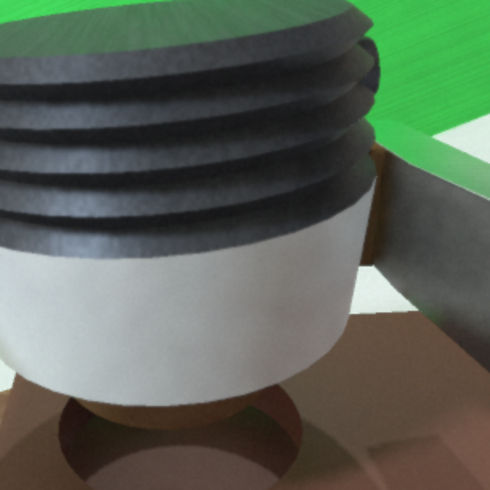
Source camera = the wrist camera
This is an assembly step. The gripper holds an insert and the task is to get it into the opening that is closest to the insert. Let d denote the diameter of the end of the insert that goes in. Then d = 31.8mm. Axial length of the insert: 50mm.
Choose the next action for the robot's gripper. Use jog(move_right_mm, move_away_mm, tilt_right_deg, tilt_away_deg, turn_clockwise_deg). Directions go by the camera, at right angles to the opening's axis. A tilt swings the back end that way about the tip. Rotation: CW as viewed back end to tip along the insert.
jog(0.9, -1.0, 0, 0, 0)
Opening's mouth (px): [176, 419]
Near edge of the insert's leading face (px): [171, 429]
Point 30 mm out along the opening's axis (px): [160, 231]
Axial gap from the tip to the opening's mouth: 9.1 mm
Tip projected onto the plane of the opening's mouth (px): [170, 415]
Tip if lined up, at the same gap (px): [172, 364]
